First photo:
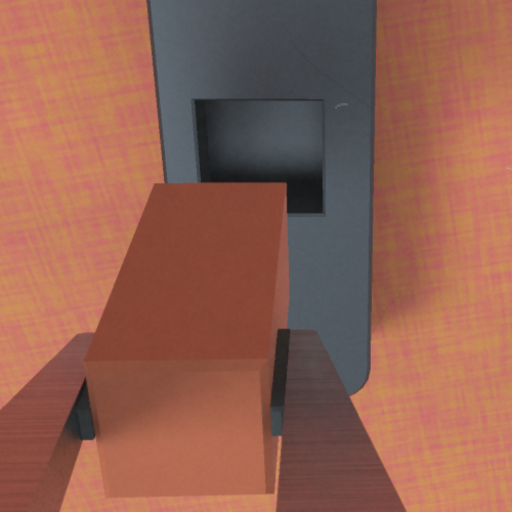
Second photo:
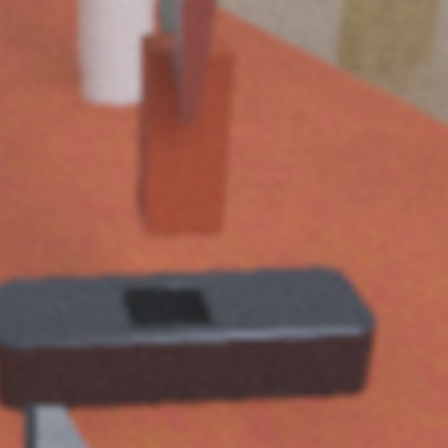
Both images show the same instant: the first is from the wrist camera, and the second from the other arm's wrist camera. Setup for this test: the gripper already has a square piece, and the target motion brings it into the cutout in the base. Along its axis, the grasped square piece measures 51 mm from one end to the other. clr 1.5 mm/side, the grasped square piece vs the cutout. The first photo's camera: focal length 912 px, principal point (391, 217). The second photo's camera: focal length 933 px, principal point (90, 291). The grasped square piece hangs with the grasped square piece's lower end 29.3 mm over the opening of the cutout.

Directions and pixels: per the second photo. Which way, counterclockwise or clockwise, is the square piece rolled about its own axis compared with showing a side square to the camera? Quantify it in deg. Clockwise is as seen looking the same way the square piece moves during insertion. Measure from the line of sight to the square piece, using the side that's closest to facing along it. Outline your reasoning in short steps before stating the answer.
Across its leading end, its midline runs from (143, 221) to (212, 219)
Square to the camera, that would run from (143, 219) to (212, 222)
So it's rolled about 10° counterclockwise
Answer: Counterclockwise, 10 degrees
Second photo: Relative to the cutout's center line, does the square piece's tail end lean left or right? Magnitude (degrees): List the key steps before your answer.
Leading end at (178, 220)
20 mm back along its center line: (181, 153)
If it were straight, that would be at (180, 153)
The difference has a component of 0.5 px right
At about 3.66 px/mm, that's 0.5 / 3.66 = 0.1 mm
Its tail end leans asin(0.1 / 20) = 0° that way
Answer: 0 degrees
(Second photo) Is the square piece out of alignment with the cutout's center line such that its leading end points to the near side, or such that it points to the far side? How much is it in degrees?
0 degrees
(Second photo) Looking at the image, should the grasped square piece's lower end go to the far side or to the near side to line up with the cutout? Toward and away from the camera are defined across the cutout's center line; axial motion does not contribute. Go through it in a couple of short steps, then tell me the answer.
The second photo: leading end at (178, 220), cutout at (166, 304)
The first photo: leading end at (225, 237), cutout at (260, 160)
Let g be the gap along the axis, d the offset away from the second photo's camera, and s the offset to the right in the second photo
s ≈ 2.4 mm
In the second photo it looks 23.9 mm out along the axis: 0.88 g + 0.48 d = 23.9
In the first photo it looks -3.8 mm across the axis (right is positive): 1.0 d + 0.03 s = -3.8
Solving: g = 29.3 mm, d = -3.9 mm
Answer: Far side
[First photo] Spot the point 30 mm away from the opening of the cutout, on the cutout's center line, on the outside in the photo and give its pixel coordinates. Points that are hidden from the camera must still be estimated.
(248, 230)
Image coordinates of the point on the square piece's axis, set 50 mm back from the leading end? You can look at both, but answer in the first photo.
(183, 432)
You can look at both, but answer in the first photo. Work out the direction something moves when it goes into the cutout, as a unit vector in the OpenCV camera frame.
[-0.06, -0.46, 0.89]
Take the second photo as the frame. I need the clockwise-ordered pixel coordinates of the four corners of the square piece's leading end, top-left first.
(139, 208), (205, 206), (218, 234), (148, 236)
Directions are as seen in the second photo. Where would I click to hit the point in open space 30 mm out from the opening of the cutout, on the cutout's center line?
(170, 213)
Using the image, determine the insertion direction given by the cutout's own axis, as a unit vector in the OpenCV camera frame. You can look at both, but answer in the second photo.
[0.01, 0.88, 0.47]
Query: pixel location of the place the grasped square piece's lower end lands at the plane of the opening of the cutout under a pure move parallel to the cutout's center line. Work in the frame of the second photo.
(174, 310)
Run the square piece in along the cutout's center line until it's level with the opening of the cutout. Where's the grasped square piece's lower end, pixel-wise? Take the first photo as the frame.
(240, 167)
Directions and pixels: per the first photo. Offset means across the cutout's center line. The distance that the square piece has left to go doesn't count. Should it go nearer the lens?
Yes
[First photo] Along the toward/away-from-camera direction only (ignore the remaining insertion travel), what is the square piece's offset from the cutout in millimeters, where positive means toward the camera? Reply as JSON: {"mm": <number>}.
{"mm": -2.6}
